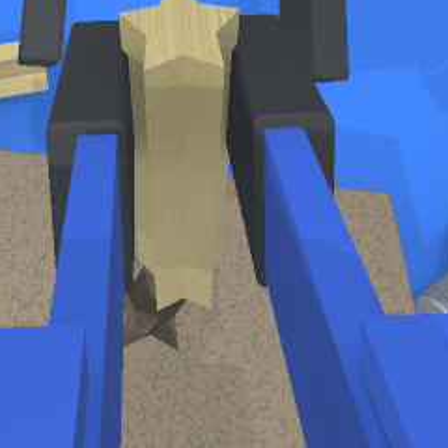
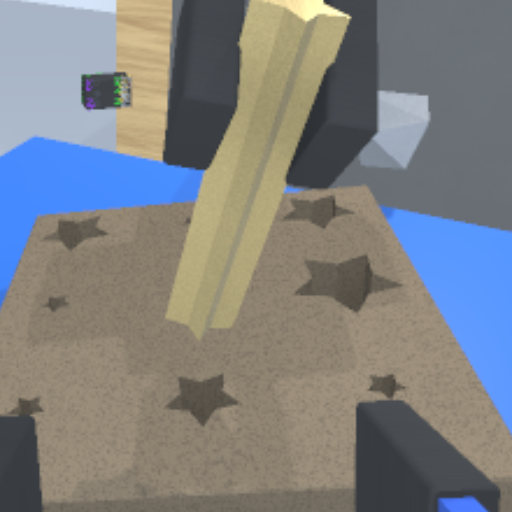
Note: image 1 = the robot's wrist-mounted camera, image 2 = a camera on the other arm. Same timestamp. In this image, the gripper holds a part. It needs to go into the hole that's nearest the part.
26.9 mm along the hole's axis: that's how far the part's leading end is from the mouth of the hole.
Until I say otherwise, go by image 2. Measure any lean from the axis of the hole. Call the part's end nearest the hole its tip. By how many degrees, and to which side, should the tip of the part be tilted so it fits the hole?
16° to the right

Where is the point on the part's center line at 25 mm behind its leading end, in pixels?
(224,234)

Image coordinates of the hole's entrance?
(201,396)

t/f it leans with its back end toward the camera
true

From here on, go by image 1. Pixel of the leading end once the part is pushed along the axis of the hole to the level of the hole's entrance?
(145,304)

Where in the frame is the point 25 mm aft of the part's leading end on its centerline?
(181,208)

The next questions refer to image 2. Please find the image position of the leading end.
(198,314)

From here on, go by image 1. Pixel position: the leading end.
(181,272)

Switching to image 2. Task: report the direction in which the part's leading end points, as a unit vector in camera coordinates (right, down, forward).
[-0.17, 0.71, 0.69]

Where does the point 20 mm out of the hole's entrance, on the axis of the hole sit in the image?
(195,337)

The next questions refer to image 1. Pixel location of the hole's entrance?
(150,304)

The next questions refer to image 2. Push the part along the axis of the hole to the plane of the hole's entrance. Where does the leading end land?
(206,396)
